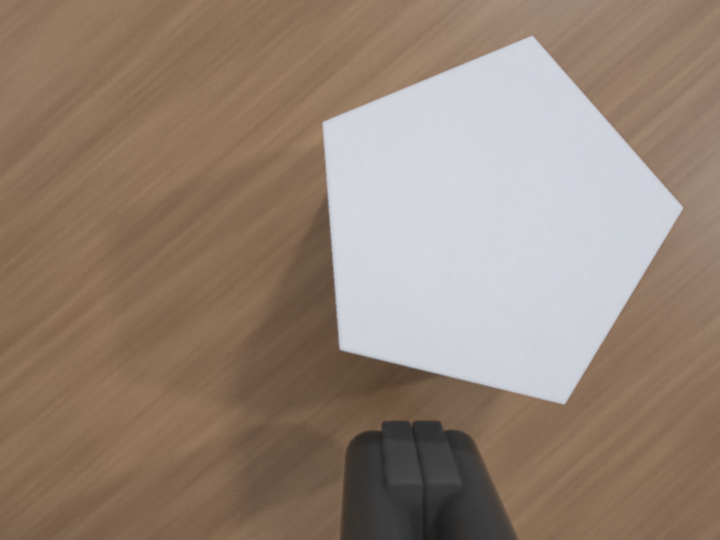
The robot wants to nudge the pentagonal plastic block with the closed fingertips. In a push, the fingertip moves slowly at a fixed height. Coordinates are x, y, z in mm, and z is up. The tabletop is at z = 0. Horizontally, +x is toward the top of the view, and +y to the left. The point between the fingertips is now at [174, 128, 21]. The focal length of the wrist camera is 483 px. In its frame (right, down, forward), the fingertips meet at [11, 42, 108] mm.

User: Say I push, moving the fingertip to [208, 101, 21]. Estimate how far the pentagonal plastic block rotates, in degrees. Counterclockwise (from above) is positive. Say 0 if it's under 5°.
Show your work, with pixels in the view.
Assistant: The push goes from [411, 457] to [528, 303].
In the view, it goes mostly up.
The center of mass is at [463, 234].
The push's line passes right of the center of mass.
Pushing up, right of the center of mass, turns it counterclockwise.
Answer: 31

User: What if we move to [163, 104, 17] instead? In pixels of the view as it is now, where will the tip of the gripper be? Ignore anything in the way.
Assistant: [510, 500]

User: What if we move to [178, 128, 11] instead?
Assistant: [406, 426]

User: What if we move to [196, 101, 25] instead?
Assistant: [536, 361]

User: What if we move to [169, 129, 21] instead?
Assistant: [404, 478]
